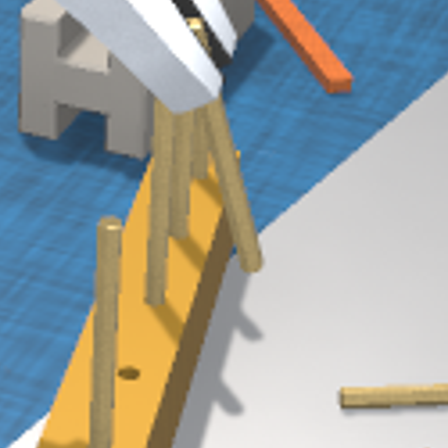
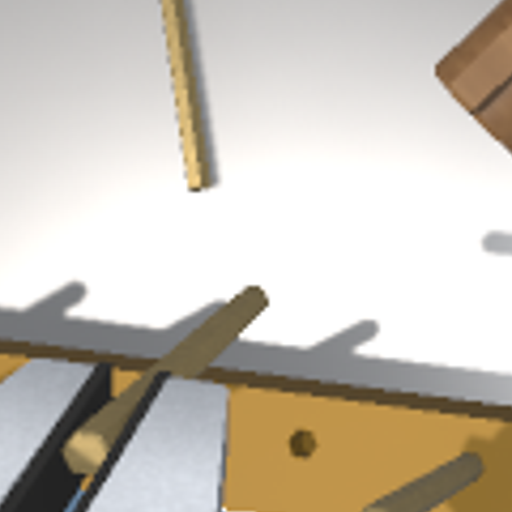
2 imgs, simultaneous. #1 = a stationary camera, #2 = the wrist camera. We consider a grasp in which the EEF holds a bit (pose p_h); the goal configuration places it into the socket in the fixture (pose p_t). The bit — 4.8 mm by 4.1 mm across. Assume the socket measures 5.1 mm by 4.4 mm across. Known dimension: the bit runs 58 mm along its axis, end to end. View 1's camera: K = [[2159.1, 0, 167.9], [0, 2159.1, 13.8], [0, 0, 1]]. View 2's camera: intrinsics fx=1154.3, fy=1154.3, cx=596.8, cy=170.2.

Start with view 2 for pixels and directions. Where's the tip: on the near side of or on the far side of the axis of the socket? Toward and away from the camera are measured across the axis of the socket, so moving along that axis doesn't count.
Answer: Near side
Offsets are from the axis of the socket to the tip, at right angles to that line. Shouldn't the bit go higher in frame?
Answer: No
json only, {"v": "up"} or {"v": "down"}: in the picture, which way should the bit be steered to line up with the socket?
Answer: {"v": "down"}
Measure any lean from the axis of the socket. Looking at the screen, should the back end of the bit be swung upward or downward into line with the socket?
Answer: upward
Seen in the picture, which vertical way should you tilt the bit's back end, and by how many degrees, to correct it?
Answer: Up, 16°
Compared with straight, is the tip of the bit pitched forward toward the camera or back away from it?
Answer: The tip is pitched back away from the camera.
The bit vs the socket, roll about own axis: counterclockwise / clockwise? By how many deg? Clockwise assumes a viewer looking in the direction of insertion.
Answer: Unclear from this view: somewhere between 33° clockwise and 3° counterclockwise. A closer look or another angle would help.
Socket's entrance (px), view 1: (129, 373)
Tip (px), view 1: (252, 267)
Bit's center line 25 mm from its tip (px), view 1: (226, 166)
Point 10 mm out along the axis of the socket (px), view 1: (131, 332)
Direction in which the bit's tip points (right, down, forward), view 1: [0.22, 0.83, 0.51]
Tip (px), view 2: (254, 299)
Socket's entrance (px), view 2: (302, 444)
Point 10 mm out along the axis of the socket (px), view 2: (279, 451)
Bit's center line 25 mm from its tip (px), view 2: (198, 350)
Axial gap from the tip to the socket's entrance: 29.5 mm
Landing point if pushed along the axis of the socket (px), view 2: (324, 301)
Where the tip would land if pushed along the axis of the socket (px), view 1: (243, 391)
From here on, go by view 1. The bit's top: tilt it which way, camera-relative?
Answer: Away from the camera.
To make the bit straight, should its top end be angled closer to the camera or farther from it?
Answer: It should be angled farther from the camera.
